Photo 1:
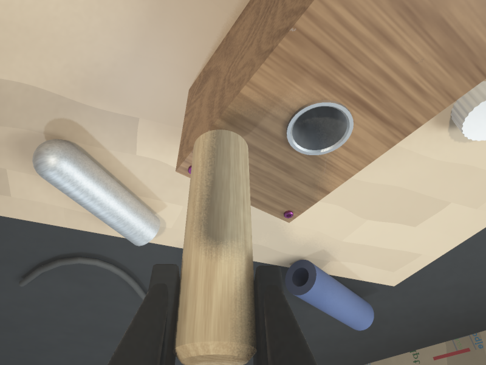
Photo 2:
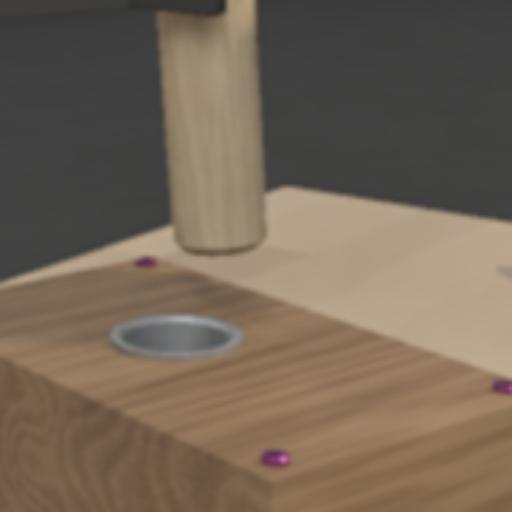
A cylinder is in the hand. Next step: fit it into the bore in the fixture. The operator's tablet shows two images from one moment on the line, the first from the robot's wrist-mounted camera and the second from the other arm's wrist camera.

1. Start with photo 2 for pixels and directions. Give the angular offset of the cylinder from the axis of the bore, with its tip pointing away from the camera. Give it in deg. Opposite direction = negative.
-1
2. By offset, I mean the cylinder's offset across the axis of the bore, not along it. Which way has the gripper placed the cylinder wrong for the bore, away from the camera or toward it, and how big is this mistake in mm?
Away from the camera, 35 mm.
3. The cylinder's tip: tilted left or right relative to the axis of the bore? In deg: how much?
right, 4 degrees
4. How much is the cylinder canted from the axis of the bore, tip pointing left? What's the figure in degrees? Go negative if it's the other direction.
-4
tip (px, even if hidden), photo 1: (221, 146)
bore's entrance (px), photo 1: (319, 130)
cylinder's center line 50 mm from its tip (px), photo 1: (217, 285)
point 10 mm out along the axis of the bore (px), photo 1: (325, 148)
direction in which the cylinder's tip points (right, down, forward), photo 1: [-0.02, -0.78, 0.63]
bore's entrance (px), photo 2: (176, 334)
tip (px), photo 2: (221, 247)
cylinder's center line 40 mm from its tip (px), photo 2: (208, 48)
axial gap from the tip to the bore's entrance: 7 mm
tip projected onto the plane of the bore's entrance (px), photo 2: (220, 281)
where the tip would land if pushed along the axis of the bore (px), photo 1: (221, 133)
